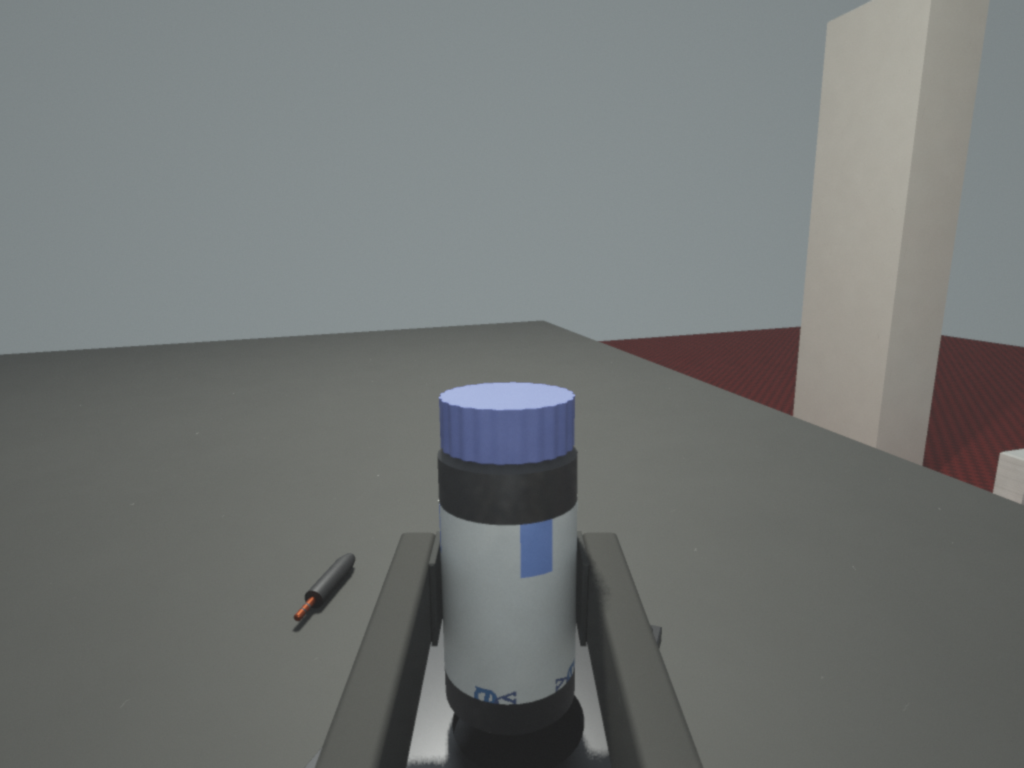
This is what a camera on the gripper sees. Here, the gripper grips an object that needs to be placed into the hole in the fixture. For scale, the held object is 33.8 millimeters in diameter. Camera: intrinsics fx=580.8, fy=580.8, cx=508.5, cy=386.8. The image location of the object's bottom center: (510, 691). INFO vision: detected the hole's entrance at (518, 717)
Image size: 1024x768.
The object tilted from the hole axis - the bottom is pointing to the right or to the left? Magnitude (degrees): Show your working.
Bottom at (510, 691)
50 mm back along its center line: (508, 512)
If it were straight, that would be at (503, 517)
The difference has a component of 4.6 px to the right
At about 4.08 px/mm, that's 4.6 / 4.08 = 1.1 mm
Its rear end leans asin(1.1 / 50) = 1° that way, so its bottom points to the left
So: Left, 1°
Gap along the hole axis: 7.6 mm
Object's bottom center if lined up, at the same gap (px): (517, 693)
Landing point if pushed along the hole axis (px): (511, 716)
